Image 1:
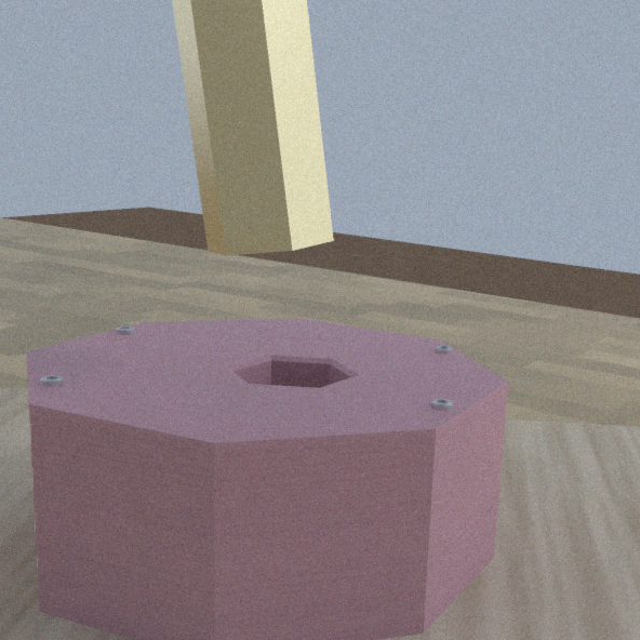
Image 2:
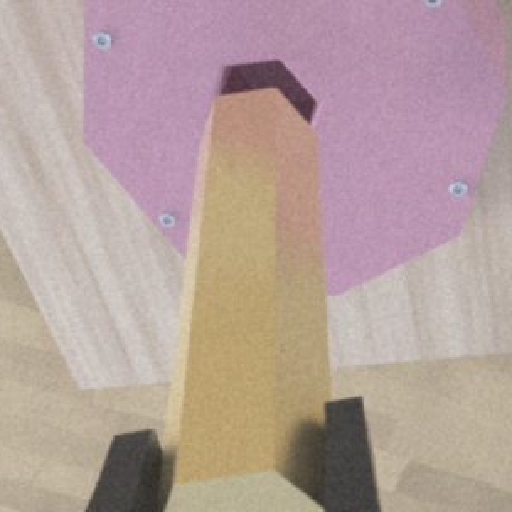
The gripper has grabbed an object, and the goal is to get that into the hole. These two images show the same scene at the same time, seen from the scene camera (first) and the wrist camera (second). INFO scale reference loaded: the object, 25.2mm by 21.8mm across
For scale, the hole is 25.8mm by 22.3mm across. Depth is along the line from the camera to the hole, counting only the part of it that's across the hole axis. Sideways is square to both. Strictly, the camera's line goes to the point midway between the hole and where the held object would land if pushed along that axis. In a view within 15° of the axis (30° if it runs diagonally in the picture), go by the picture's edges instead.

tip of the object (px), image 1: (270, 245)
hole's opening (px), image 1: (293, 370)
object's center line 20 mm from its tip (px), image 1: (257, 142)
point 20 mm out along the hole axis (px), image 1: (295, 276)
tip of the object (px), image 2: (257, 142)
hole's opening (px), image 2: (264, 111)
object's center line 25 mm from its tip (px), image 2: (255, 201)
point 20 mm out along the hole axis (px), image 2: (250, 153)
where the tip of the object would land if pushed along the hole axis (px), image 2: (276, 86)
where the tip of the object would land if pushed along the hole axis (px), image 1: (268, 375)
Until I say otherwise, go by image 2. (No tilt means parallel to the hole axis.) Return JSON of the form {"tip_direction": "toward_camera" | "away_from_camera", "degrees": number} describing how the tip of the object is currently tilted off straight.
{"tip_direction": "away_from_camera", "degrees": 4}
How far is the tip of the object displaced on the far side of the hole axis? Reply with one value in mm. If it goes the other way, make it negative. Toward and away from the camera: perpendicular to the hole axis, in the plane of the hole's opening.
-6.9
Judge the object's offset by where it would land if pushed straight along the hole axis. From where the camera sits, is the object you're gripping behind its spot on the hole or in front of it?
In front
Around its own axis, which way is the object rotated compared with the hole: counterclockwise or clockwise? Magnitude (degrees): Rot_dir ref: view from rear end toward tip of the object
2° clockwise
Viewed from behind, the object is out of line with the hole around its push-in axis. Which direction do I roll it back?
Counterclockwise
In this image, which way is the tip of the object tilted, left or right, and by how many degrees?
Left, 7 degrees
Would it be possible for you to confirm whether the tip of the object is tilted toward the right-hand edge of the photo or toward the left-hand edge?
It is tilted toward the left-hand edge.
